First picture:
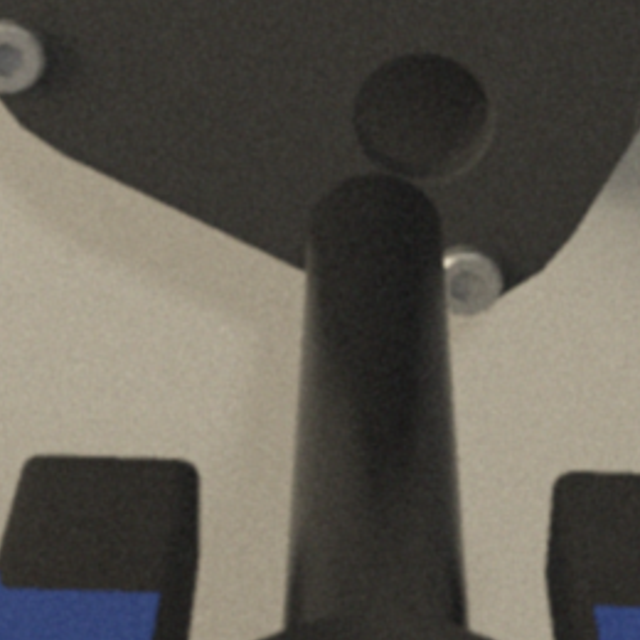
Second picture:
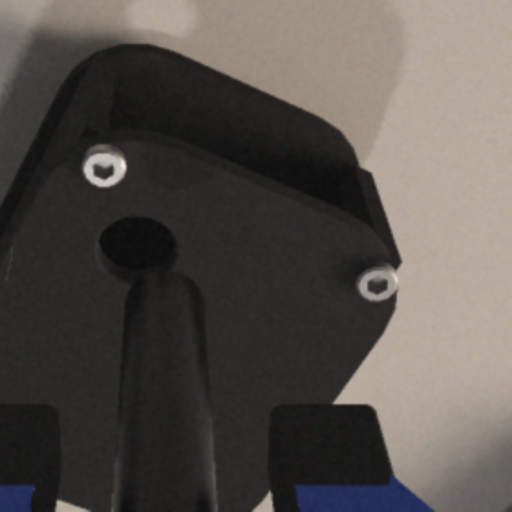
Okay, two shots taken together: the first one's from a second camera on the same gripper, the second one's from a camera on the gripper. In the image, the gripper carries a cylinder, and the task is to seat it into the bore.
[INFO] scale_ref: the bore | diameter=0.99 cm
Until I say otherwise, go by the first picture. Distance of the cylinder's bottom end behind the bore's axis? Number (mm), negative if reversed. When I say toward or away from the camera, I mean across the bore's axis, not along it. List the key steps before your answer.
The first picture: tip at (375, 233), bore at (424, 119)
The second picture: tip at (164, 305), bore at (136, 251)
Let g be the gap along the axis, d the offset away from the first picture's camera, and s the offset to the right in the first picture
s ≈ -3.7 mm
In the first picture it looks 7.3 mm out along the axis: 0.38 g + 0.92 d + 0.03 s = 7.3
In the second picture it looks 5.9 mm out along the axis: 0.57 g - 0.82 d + 0.1 s = 5.9
Solving: g = 14.2 mm, d = 2.2 mm
=> 2.2
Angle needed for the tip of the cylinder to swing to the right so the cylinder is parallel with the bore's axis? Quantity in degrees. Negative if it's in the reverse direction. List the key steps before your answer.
Tip at (375, 233)
30 mm back along its center line: (375, 538)
If it were straight, that would be at (377, 498)
The difference has a component of 3.7 px to the left
At about 19.7 px/mm, that's 3.7 / 19.7 = 0.2 mm
Its tail end leans asin(0.2 / 30) = 0° that way
=> 0
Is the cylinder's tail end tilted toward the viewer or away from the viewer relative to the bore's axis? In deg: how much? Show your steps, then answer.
Tip at (375, 233)
30 mm back along its center line: (375, 538)
If it were straight, that would be at (377, 498)
The difference has a component of 41.0 px away from the viewer
At about 17.13 px/mm, that's 41.0 / 17.13 = 2.4 mm
Its tail end leans asin(2.4 / 30) = 5° that way, so its tip points toward the viewer
=> 5° away
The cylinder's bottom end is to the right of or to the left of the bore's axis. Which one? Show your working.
Tip at (375, 233), bore at (424, 119)
Gap along the axis ≈ 14.2 mm
Pushed straight in, it lands at (374, 148)
Its miss has a component of 50.5 px to the left
Scale that way ≈ 13.54 px/mm
Offset = 50.5 / 13.54 = 3.7 mm
=> left
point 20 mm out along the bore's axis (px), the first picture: (433, 241)
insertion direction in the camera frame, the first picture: [0.00, -0.27, 0.96]
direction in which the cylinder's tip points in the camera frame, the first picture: [0.00, -0.35, 0.94]
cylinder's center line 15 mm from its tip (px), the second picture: (164, 388)
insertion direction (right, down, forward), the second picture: [0.00, -0.42, 0.91]
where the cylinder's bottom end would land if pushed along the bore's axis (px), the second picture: (164, 234)
